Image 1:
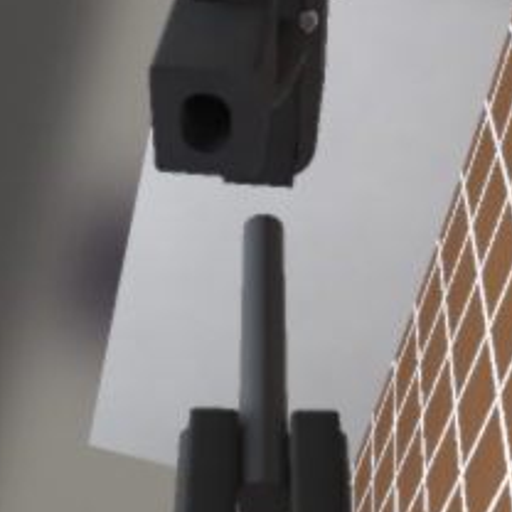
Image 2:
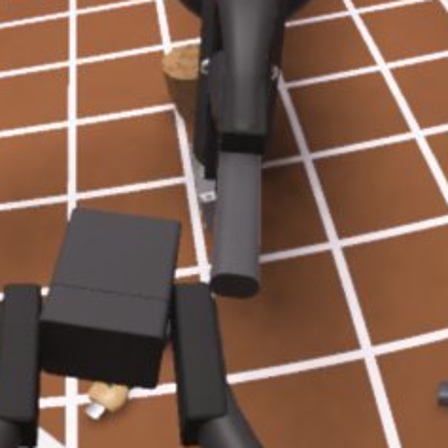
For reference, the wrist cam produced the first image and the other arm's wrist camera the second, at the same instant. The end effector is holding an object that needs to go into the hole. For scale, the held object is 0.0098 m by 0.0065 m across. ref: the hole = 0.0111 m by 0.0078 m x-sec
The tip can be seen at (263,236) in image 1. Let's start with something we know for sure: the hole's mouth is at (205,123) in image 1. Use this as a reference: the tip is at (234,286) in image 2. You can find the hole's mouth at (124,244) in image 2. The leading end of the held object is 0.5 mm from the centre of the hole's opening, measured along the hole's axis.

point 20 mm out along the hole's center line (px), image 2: (140,171)
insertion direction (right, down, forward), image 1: [0.13, -0.51, 0.85]
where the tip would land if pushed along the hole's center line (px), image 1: (264,234)
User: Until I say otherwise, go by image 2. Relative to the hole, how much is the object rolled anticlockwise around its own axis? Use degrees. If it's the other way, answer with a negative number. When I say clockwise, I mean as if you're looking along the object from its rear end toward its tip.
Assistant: 2
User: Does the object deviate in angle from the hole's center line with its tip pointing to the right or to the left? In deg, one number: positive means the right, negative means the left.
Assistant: 0
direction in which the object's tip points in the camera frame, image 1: [0.02, -0.50, 0.86]
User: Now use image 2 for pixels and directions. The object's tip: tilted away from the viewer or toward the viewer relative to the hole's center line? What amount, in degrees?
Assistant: 6° toward
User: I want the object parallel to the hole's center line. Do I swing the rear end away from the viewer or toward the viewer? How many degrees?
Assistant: 6° toward
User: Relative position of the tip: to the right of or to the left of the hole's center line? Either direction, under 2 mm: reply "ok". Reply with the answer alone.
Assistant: right
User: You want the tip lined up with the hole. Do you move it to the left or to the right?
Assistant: left
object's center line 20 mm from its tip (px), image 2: (237,219)
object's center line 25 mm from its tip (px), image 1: (263,353)
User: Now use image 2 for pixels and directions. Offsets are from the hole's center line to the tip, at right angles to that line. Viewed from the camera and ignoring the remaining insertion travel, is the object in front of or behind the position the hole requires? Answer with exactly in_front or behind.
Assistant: behind
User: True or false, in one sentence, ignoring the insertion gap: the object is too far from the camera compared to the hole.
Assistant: True, it is too far from the camera.
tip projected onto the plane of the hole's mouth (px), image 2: (234,288)
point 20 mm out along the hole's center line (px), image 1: (183,211)
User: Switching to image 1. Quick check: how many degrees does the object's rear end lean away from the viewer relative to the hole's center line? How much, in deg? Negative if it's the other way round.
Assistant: -1
